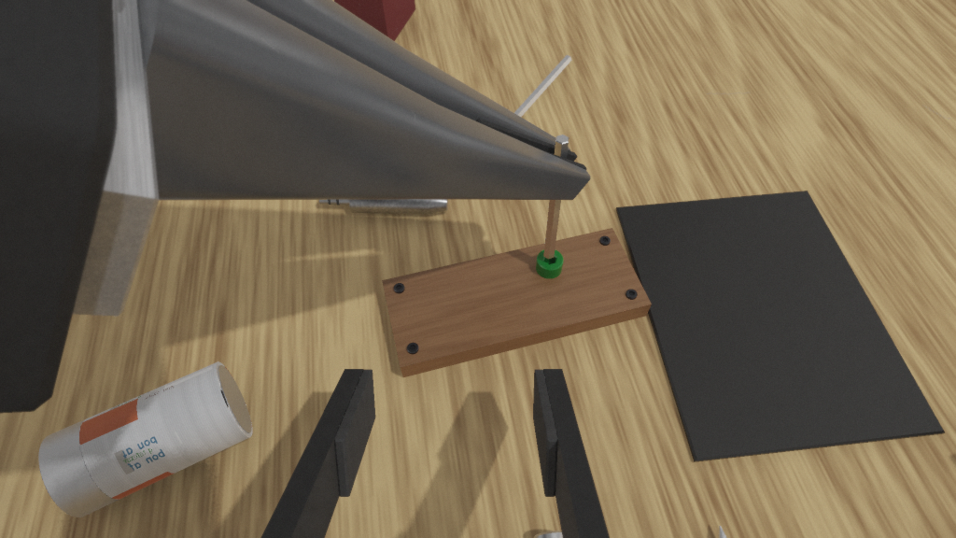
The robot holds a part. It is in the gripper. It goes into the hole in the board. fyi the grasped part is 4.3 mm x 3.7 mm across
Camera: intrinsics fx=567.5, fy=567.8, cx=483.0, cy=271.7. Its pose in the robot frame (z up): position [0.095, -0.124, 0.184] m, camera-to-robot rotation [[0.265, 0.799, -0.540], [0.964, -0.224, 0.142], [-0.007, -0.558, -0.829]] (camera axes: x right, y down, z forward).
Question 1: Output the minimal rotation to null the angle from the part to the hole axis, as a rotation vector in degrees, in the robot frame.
[0, 3, 0]
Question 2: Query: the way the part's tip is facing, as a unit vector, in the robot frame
[0.05, 0.00, -1.00]
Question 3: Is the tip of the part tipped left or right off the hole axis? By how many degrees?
right, 1.3 deg
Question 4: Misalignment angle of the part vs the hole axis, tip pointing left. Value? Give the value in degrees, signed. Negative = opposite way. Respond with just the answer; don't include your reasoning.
-1.3
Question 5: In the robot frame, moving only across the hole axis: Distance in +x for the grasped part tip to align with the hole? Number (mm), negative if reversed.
0.0
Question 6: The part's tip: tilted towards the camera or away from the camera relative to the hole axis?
towards
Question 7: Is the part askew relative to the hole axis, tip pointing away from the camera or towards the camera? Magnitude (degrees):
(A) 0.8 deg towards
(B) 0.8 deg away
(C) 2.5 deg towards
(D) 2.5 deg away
C
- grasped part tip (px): x=548, y=254
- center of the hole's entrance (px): x=550, y=258
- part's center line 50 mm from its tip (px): x=561, y=147
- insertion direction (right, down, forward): [0.01, 0.56, 0.83]
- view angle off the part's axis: 38.7 deg
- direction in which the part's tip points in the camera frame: [0.02, 0.60, 0.80]
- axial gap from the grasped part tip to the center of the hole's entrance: 2.6 mm
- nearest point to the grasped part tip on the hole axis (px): x=550, y=254
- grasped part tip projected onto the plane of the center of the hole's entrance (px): x=548, y=259
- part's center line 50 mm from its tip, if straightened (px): x=564, y=153
